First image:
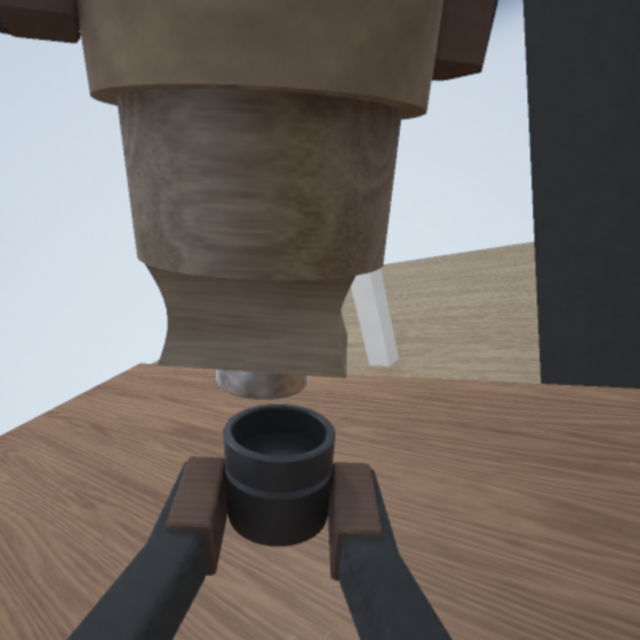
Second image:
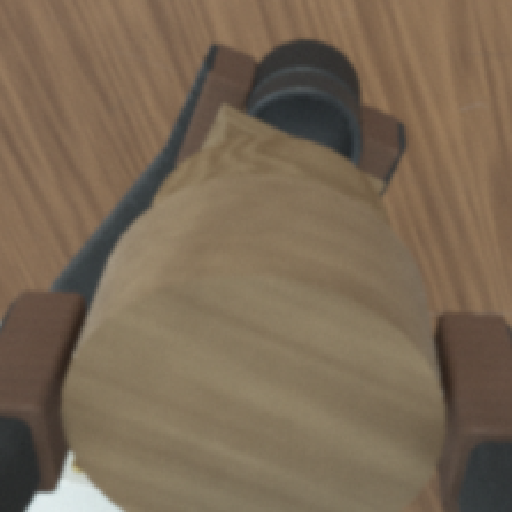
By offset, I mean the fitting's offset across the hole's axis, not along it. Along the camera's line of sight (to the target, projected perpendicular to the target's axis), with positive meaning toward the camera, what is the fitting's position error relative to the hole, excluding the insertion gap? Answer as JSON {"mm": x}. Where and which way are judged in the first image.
{"mm": 2.8}

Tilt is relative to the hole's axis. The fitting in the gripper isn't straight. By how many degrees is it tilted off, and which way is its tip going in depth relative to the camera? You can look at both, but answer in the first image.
4°, tip toward the camera

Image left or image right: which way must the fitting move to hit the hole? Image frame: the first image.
Image right

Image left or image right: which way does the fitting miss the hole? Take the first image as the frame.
Image left
